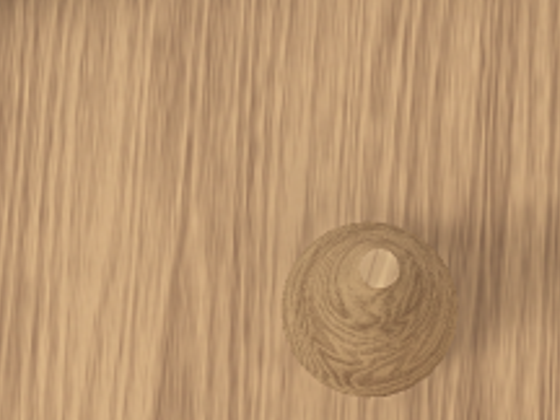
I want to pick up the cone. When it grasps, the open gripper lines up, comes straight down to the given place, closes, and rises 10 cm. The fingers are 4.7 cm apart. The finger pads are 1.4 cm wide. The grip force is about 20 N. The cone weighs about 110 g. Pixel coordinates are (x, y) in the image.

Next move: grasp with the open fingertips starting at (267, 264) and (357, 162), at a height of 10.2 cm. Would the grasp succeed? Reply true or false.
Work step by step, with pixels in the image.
Way in: clear.
Between the pads: nothing. They close 1.3 cm to the side of it.
Answer: false
